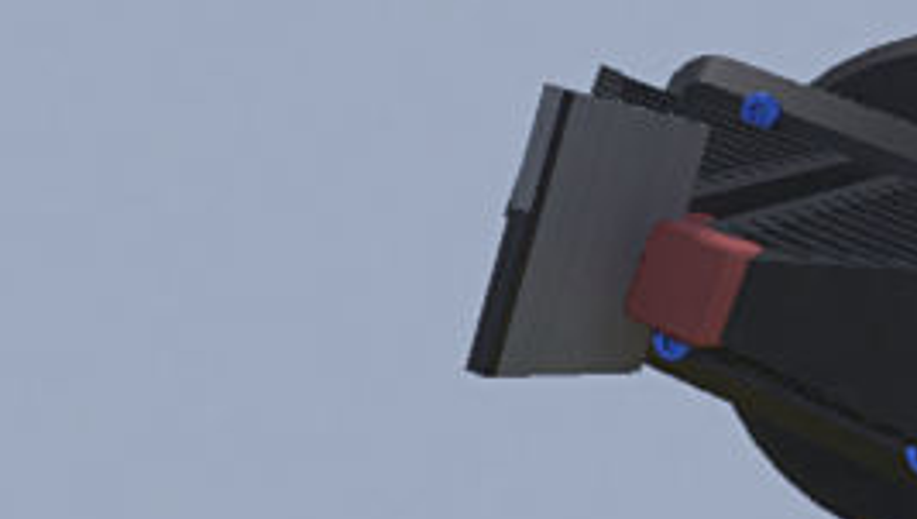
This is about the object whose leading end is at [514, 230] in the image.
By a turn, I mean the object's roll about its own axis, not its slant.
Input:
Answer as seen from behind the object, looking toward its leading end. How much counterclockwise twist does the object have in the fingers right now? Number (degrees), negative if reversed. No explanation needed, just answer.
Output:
-5
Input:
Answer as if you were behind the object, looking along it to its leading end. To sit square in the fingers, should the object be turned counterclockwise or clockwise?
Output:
counterclockwise
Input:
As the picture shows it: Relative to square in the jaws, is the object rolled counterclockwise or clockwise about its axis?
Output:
counterclockwise
